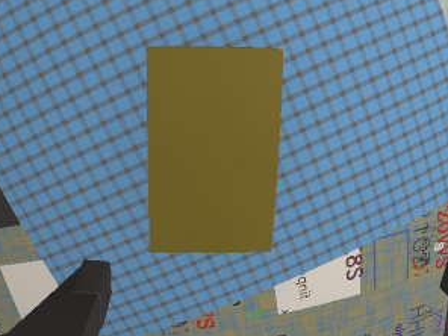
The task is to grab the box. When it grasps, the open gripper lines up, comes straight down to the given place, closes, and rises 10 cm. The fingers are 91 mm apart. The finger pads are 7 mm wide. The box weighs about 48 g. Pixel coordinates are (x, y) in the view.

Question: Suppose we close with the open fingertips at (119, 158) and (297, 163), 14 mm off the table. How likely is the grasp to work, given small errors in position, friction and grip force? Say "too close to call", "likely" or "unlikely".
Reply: likely
